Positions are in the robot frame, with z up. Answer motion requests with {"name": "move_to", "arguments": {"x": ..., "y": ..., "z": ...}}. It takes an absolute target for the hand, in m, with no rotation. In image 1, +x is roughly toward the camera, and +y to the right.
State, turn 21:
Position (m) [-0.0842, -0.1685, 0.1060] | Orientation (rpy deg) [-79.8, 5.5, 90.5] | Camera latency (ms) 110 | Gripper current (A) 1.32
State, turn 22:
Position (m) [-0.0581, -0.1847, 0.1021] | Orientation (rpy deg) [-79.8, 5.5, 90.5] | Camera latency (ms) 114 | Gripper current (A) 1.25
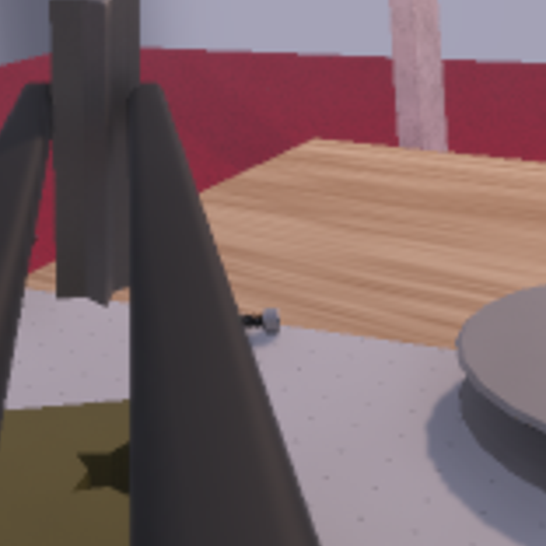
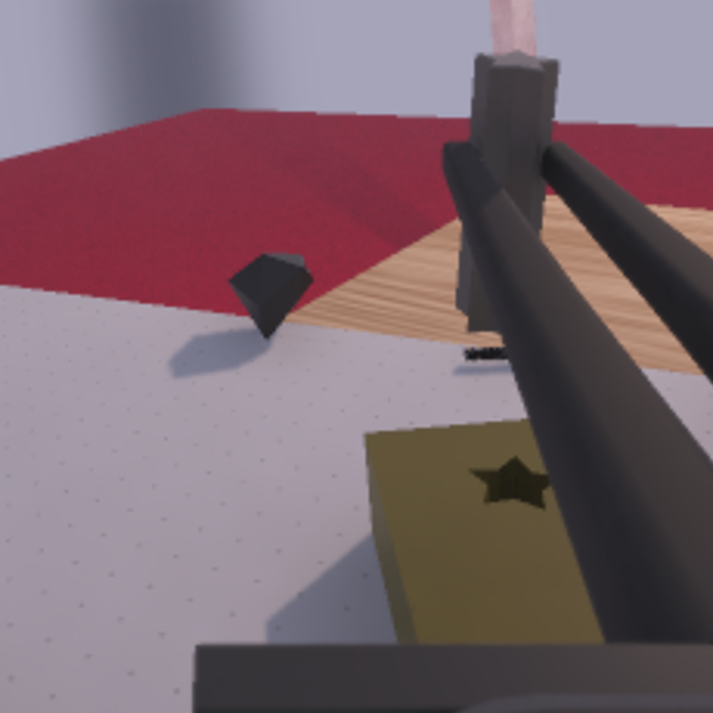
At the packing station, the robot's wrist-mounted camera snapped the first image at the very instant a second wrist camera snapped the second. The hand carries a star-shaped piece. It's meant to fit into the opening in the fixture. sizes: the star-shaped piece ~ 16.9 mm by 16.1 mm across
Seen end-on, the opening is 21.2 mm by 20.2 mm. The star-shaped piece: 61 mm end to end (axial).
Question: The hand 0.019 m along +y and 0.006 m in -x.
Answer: {"name": "move_to", "arguments": {"x": -0.0641, "y": -0.1657, "z": 0.1021}}
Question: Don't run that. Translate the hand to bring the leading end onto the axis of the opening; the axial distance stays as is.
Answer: {"name": "move_to", "arguments": {"x": -0.0535, "y": -0.1833, "z": 0.1021}}
